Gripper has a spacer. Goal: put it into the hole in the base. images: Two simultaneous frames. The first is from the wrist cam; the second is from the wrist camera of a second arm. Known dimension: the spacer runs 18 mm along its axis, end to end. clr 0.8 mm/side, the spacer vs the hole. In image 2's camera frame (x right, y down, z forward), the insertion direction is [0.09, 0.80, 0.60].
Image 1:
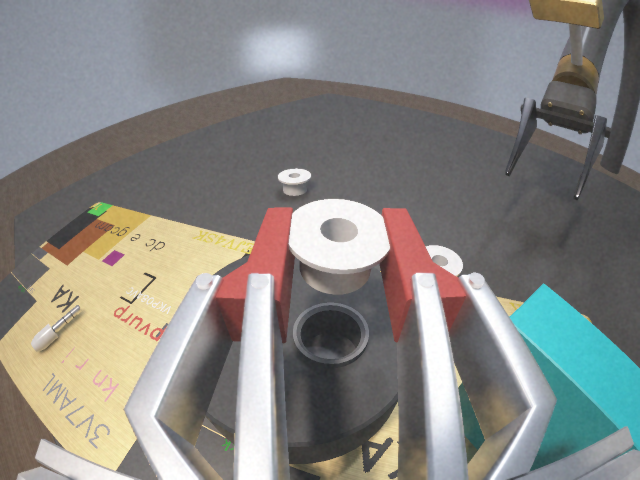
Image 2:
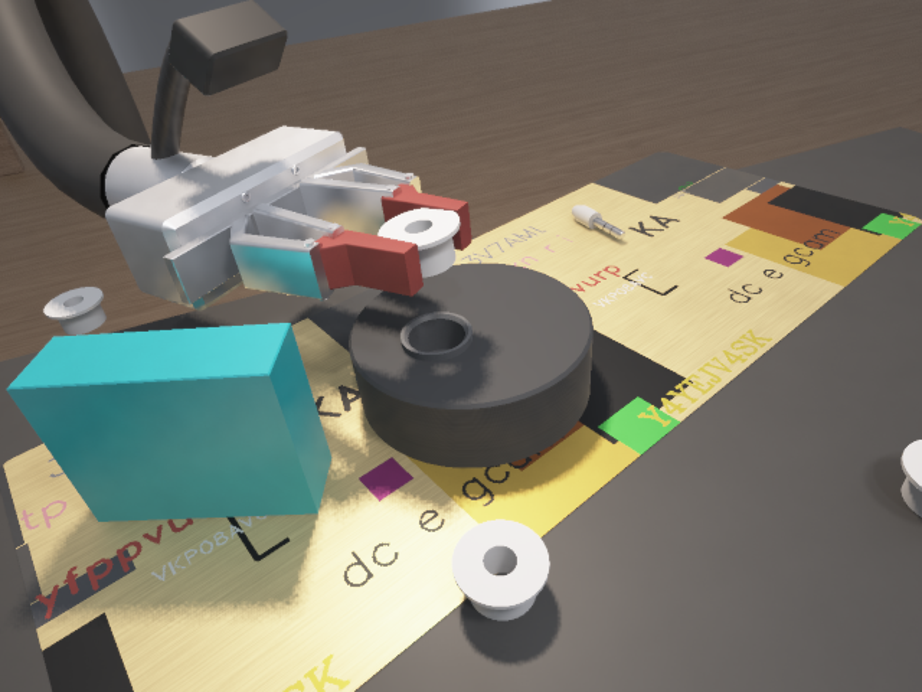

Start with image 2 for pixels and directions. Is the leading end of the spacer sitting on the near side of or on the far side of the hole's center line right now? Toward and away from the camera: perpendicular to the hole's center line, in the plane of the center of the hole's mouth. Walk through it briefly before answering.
Image 2: bottom at (427,262), hole at (436,332)
Image 1: bottom at (335,266), hole at (331,331)
Let g be the gap along the axis, d the offset away from image 2's camera, and s the offset to the right in image 2
s ≈ 0.2 mm
In image 2 it looks 31.5 mm out along the axis: 0.81 g + 0.59 d = 31.5
In image 1 it looks 23.7 mm out along the axis: 0.58 g - 0.52 d + 0.62 s = 23.7
Solving: g = 39.7 mm, d = -1.1 mm
Final answer: near side
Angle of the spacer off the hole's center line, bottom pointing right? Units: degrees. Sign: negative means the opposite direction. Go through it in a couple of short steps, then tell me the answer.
Bottom at (427,262)
10 mm back along its center line: (422,242)
If it were straight, that would be at (424,242)
The difference has a component of 2.1 px left
At about 2.3 px/mm, that's 2.1 / 2.3 = 0.9 mm
Its top leans asin(0.9 / 10) = 5° that way, so its bottom points right
Final answer: 5
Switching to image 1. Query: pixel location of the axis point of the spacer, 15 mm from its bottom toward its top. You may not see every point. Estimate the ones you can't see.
(338,235)
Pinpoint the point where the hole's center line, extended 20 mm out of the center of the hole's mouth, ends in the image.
(332,302)
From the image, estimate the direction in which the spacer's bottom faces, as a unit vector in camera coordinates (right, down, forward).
[-0.04, 0.74, 0.67]
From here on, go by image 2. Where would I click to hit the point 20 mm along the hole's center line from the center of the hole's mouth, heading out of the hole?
(431,297)
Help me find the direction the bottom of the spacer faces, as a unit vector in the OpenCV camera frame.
[0.18, 0.79, 0.59]
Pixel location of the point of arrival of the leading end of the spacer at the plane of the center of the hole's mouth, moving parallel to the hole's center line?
(436,333)
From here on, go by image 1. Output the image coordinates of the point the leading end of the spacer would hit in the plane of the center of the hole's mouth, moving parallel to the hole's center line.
(332,329)
